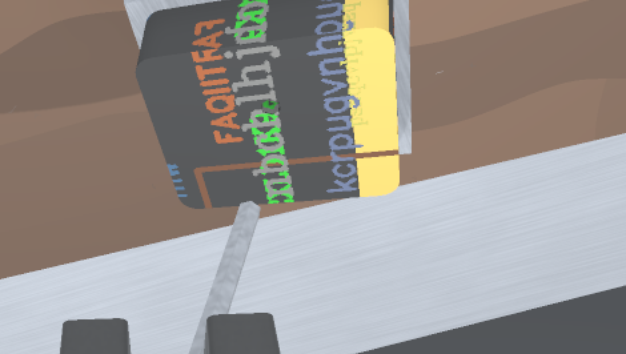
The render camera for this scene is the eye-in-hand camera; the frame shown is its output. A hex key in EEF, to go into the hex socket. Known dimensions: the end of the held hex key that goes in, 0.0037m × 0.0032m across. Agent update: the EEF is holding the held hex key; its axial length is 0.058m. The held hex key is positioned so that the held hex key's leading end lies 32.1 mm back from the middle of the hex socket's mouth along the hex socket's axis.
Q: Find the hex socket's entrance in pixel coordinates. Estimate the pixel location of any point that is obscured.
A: [270, 107]
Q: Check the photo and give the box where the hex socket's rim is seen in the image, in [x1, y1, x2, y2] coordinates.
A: [260, 99, 280, 114]
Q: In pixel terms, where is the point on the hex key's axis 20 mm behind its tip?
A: [220, 299]
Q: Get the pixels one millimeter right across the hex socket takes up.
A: 5.5
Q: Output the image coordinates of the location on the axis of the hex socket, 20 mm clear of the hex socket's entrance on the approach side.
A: [263, 188]
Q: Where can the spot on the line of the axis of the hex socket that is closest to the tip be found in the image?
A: [259, 244]
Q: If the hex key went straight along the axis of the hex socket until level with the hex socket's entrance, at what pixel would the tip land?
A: [263, 69]
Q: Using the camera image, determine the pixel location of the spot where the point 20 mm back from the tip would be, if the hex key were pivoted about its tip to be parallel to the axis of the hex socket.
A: [240, 315]
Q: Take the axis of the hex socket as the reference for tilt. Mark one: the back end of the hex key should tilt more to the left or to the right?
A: right
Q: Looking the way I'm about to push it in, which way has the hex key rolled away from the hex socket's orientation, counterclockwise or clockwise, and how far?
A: Clockwise, 14°.
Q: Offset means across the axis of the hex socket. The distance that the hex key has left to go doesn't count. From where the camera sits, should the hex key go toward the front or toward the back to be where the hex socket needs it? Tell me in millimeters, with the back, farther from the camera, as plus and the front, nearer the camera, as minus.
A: +8.8 mm
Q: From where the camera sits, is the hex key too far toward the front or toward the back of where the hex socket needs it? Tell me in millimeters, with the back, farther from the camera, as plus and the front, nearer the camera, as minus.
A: -8.8 mm
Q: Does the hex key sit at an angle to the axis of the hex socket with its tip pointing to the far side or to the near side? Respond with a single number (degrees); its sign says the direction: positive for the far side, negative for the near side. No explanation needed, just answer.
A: +9
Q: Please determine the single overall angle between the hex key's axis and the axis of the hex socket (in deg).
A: 12°
